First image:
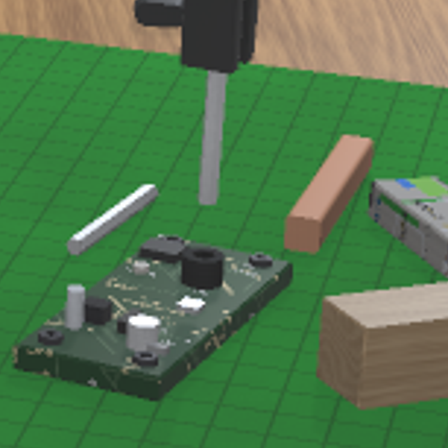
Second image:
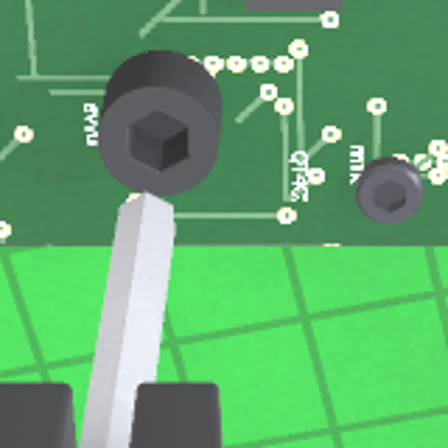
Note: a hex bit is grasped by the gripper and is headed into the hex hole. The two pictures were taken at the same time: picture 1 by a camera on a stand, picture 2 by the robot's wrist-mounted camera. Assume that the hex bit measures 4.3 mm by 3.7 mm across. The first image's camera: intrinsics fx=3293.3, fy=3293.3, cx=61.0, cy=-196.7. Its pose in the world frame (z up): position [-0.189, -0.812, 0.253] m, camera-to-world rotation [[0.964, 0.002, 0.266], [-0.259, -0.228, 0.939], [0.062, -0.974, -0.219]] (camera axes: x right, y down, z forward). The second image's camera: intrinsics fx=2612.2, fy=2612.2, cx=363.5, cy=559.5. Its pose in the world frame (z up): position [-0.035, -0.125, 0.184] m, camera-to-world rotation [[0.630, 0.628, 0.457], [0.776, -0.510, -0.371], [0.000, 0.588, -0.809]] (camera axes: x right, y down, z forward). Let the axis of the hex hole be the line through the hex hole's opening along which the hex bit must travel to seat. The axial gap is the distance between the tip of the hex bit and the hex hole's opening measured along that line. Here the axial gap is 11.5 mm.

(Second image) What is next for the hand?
It's lined up and straight, so guide it straight in.
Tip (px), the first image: [207, 202]
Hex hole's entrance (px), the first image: [203, 254]
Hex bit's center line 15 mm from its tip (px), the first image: [212, 134]
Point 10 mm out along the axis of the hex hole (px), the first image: [207, 209]
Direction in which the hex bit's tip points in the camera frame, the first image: [-0.06, 0.97, 0.23]
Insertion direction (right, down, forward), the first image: [-0.06, 0.97, 0.22]
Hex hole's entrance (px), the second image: [158, 142]
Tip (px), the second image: [147, 217]
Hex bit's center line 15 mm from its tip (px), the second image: [130, 329]
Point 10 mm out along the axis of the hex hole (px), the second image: [148, 208]
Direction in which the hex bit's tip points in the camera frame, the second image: [0.01, -0.59, 0.81]
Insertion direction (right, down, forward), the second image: [0.00, -0.59, 0.81]
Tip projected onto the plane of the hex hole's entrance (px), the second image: [158, 141]
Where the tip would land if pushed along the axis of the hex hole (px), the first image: [203, 254]
